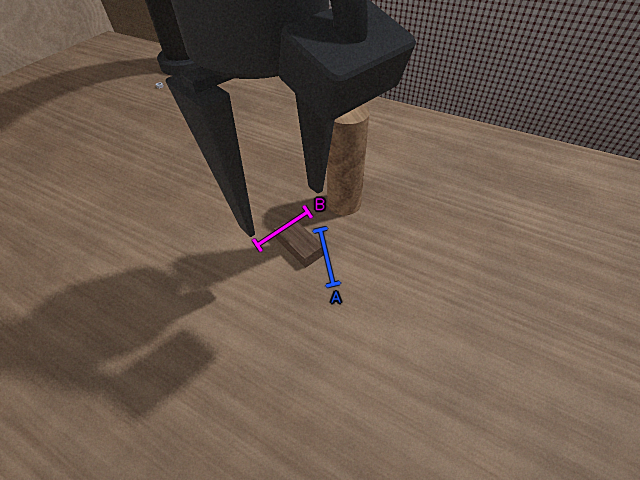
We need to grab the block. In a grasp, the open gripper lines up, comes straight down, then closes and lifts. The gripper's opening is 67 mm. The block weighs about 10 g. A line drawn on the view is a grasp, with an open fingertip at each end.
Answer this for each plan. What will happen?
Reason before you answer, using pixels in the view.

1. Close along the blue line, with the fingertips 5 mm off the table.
Open fingertips: [320, 229] and [333, 284]
Way in: clear.
The fingers overlap it by 9 mm from their tips.
They only catch its edge, so the first finger pushes it aside.
Answer: A finger catches its edge, and pushes it aside.
